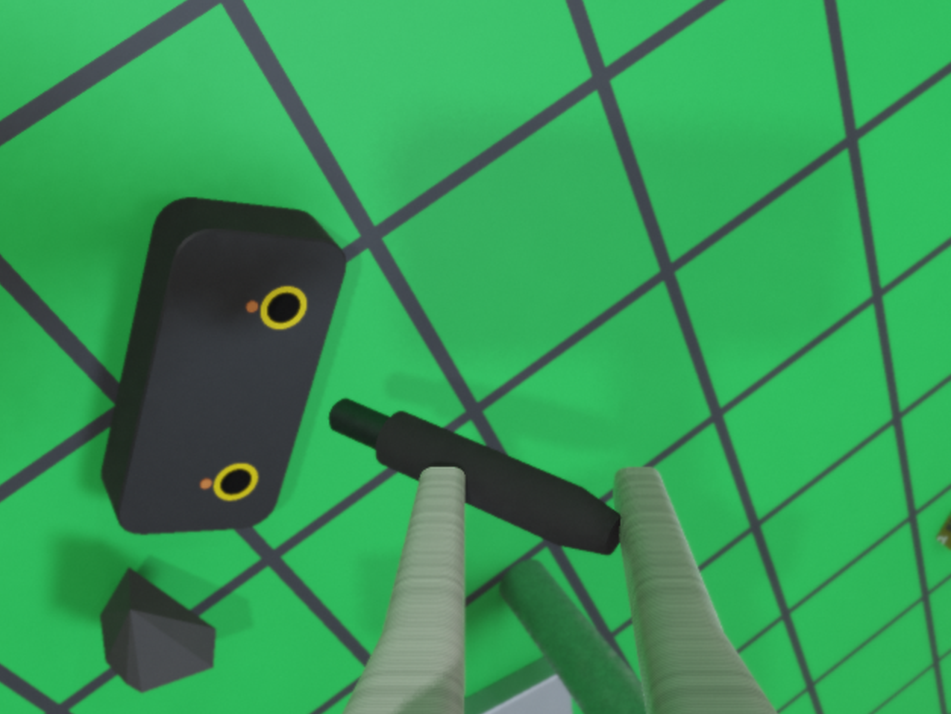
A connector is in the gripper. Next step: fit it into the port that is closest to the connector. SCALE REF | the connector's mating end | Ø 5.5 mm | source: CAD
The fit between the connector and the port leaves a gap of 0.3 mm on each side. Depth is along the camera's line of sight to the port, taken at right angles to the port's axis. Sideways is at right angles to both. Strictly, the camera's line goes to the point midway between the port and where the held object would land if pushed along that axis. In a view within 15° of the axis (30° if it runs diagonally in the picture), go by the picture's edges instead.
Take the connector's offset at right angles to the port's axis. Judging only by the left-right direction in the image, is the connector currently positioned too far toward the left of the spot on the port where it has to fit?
Yes

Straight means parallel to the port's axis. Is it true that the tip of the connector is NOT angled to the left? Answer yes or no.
no

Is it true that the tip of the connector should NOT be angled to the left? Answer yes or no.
yes

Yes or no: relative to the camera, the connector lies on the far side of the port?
Yes

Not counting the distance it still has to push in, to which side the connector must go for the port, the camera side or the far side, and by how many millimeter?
To the camera side, 1.4 mm.
